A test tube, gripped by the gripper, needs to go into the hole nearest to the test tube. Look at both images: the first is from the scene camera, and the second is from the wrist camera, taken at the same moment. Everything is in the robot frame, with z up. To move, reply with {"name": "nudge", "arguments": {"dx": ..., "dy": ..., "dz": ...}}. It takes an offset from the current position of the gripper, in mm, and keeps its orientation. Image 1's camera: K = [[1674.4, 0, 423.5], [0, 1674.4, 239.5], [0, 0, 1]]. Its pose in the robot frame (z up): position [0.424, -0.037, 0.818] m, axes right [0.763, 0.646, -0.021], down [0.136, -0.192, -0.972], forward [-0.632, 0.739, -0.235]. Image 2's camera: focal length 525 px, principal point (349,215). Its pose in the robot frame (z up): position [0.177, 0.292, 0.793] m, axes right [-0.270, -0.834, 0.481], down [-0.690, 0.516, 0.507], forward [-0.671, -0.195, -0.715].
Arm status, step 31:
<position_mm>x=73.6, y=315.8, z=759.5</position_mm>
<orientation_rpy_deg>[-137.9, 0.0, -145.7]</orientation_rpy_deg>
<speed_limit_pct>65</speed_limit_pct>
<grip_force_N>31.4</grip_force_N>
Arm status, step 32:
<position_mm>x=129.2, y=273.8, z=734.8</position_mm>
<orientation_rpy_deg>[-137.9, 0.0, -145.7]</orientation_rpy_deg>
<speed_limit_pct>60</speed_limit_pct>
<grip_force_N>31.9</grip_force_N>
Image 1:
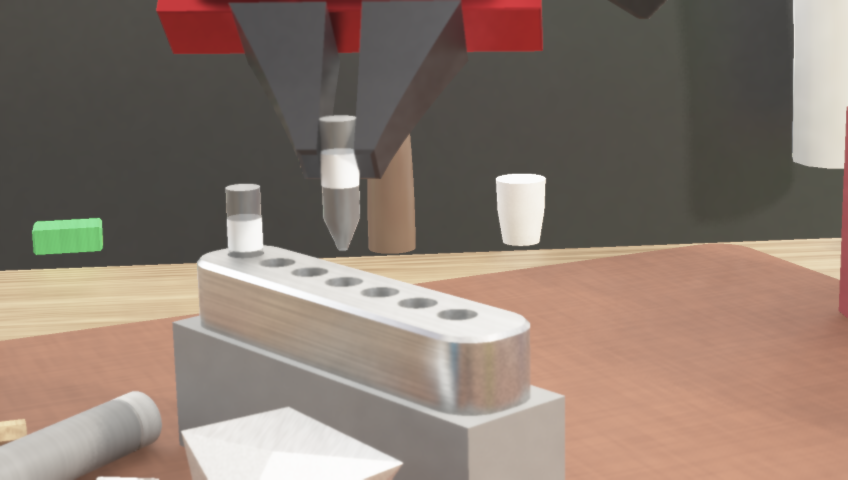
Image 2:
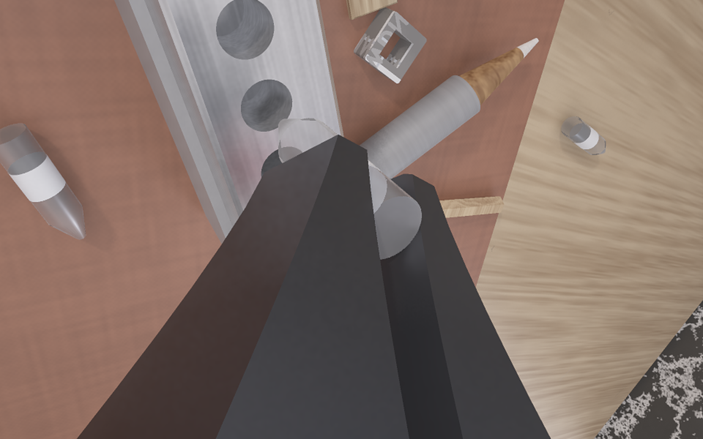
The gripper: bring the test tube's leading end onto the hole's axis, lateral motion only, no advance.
{"name": "nudge", "arguments": {"dx": 0.2, "dy": -0.2, "dz": 0.0}}
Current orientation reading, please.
[-137.9, 0.0, -145.7]
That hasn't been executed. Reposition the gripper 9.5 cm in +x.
{"name": "nudge", "arguments": {"dx": 95.0, "dy": 0.0, "dz": 0.0}}
